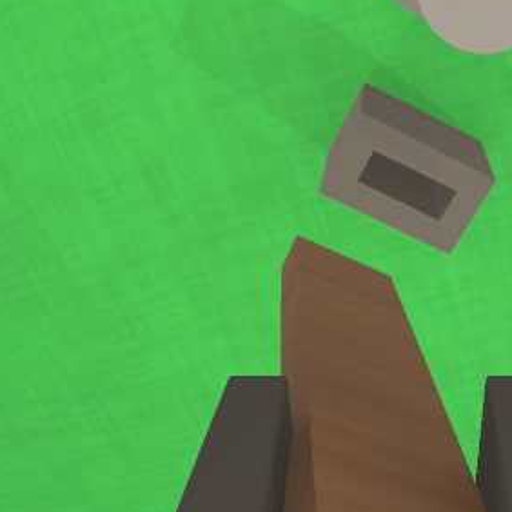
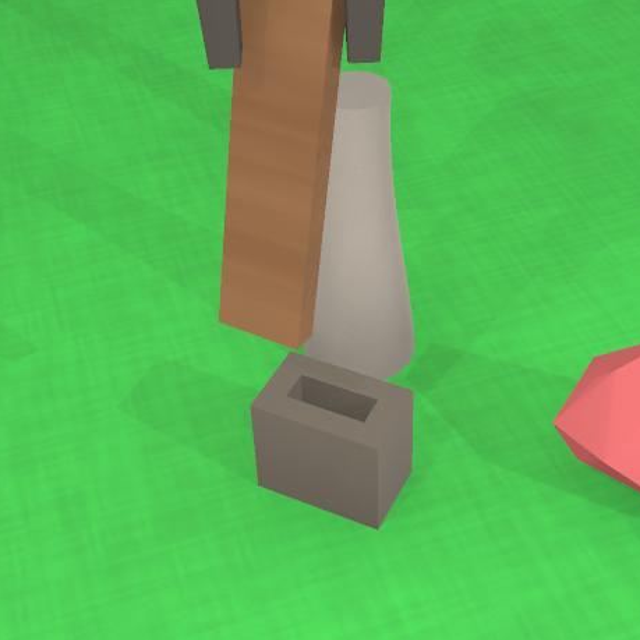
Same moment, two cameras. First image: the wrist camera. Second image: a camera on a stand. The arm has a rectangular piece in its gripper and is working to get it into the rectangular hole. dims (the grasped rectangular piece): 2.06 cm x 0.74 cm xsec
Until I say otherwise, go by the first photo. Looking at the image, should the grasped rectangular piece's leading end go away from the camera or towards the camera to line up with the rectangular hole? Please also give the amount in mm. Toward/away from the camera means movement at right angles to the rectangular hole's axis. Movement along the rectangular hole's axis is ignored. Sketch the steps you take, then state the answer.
The first photo: tip at (336, 271), rectangular hole at (407, 186)
The second photo: tip at (265, 328), rectangular hole at (332, 398)
Let g be the gap along the axis, d the offset away from the first photo's camera, and s the offset to the right in the first photo
s ≈ -14.5 mm
In the first photo it looks 15.9 mm out along the axis: 0.36 g + 0.93 d + 0.11 s = 15.9
In the second photo it looks 16.6 mm out along the axis: 0.7 g - 0.71 d - 0.03 s = 16.6
Solving: g = 30.3 mm, d = 7.1 mm
Final answer: Towards, 7.1 mm
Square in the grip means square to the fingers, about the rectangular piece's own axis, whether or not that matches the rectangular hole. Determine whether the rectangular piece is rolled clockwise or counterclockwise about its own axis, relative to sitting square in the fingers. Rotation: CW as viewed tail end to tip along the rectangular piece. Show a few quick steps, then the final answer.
Across its tip, its midline runs from (289, 251) to (382, 291)
Square in the fingers, that would run from (284, 274) to (387, 269)
So it's rolled about 27° clockwise
Final answer: Clockwise
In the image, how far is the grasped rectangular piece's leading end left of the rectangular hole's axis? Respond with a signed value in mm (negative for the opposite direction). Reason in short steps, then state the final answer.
Tip at (336, 271), rectangular hole at (407, 186)
Gap along the axis ≈ 30.4 mm
Pushed straight in, it lands at (343, 212)
Its miss has a component of 62.4 px left
Scale that way ≈ 4.31 px/mm
Offset = 62.4 / 4.31 = 14.5 mm
Final answer: 14.5
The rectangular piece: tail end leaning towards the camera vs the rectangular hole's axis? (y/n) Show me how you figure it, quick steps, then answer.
If it were straight, the rectangular piece would be seen about 28° from end-on
It's seen about 19° from end-on
Its tail end leans 28 - 19 = 9° towards the camera, so its tip points away from the camera
Final answer: Yes
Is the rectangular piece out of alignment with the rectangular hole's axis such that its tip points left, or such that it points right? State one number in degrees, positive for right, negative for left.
-7
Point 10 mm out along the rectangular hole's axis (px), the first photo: (408, 202)
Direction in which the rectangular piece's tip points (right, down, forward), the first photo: [-0.13, -0.42, 0.90]
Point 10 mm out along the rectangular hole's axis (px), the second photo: (330, 369)
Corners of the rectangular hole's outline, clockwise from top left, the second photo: (301, 374), (378, 400), (364, 422), (286, 396)
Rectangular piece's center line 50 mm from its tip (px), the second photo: (281, 130)
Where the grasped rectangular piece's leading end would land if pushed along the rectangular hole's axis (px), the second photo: (272, 419)
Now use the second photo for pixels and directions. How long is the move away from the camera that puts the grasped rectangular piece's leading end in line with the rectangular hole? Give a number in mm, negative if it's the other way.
6.0
